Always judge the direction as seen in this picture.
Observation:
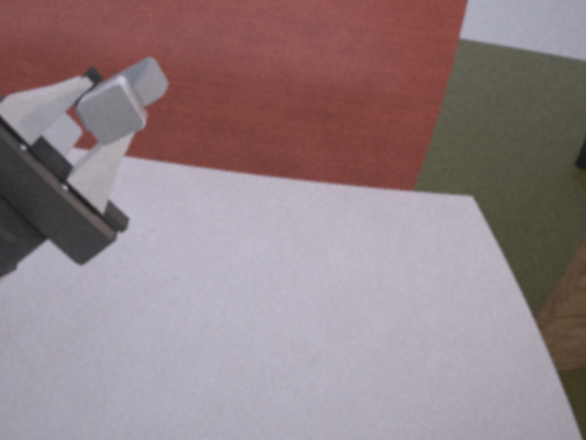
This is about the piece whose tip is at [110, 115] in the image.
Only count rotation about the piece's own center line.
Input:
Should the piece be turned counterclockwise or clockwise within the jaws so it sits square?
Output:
counterclockwise
